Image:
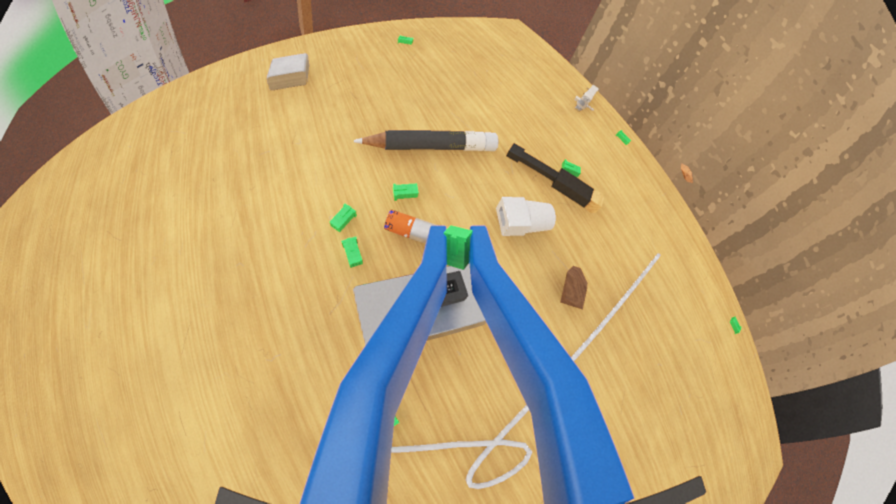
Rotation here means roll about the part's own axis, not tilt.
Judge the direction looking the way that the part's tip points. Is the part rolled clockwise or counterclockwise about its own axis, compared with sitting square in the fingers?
Clockwise
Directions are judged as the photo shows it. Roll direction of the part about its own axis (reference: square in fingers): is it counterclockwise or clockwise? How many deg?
Clockwise, 27°
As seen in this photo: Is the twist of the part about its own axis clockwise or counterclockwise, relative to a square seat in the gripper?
Clockwise
